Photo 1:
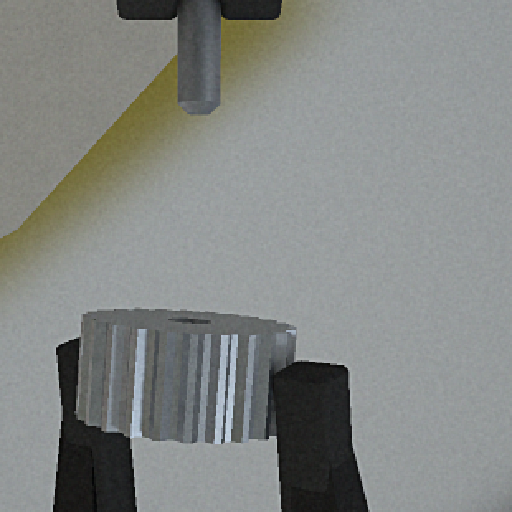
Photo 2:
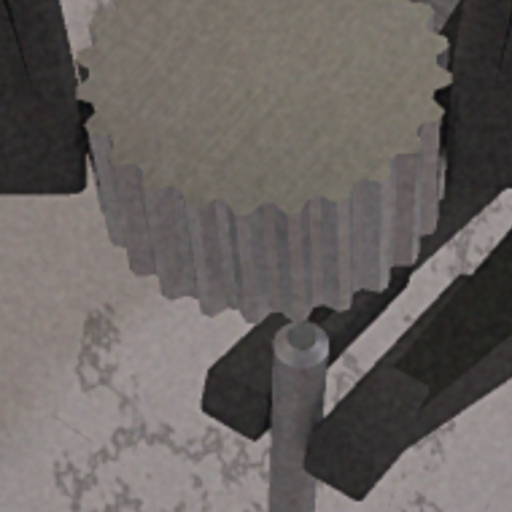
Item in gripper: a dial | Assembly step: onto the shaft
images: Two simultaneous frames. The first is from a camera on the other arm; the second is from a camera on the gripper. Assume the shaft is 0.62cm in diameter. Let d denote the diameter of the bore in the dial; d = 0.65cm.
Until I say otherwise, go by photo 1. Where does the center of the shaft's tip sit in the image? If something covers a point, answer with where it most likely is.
[199, 113]
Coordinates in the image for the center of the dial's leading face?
[189, 320]
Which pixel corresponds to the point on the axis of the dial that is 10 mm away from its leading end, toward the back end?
[185, 388]
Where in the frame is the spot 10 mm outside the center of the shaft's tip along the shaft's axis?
[199, 184]
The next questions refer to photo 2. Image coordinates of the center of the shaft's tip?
[301, 337]
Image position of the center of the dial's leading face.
[271, 183]
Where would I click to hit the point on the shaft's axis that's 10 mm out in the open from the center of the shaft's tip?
[305, 282]
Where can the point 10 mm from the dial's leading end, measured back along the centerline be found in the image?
[266, 105]
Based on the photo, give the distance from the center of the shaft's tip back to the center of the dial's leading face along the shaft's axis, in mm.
29.9 mm
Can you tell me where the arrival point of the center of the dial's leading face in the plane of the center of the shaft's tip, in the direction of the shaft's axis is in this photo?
[266, 363]
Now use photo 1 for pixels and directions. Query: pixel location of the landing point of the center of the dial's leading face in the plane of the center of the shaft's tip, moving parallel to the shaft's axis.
[190, 117]
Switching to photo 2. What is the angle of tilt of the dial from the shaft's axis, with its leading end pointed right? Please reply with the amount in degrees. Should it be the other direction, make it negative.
+4
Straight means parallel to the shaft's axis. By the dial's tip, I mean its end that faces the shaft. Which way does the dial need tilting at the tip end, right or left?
Left
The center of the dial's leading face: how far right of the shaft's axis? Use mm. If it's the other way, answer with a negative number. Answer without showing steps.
-3.7
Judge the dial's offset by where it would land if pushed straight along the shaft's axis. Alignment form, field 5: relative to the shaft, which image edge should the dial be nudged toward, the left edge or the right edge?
Right edge
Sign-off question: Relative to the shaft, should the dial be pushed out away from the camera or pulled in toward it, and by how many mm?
Out away from the camera, 3.6 mm
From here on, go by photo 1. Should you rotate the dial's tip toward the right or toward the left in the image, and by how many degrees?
Toward the left, 4°
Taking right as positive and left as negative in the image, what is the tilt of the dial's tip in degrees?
4°
